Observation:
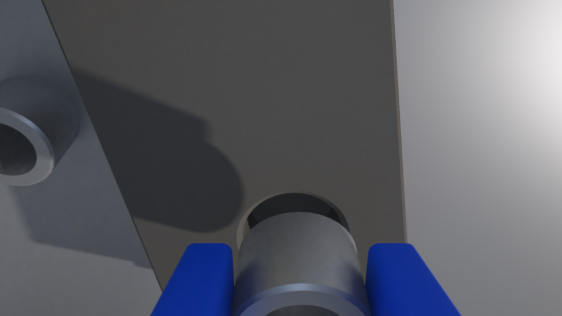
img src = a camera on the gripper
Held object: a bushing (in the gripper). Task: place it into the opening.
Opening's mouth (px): (293, 239)
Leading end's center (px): (297, 258)
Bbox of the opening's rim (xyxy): [242, 196, 343, 278]
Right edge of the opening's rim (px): (343, 236)
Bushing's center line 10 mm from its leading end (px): (300, 305)
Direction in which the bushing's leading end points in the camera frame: [0.00, -0.52, 0.85]
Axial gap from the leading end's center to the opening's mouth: 12.0 mm
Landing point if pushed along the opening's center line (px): (294, 219)
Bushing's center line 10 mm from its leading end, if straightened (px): (300, 300)
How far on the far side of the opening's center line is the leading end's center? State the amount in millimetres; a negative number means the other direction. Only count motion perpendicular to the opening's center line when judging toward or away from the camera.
-5.0
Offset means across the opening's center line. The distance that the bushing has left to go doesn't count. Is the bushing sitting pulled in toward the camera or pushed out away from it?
Pulled in toward the camera, 5.0 mm.
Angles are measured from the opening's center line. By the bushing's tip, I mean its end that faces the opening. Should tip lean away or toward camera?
away
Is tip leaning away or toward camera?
toward
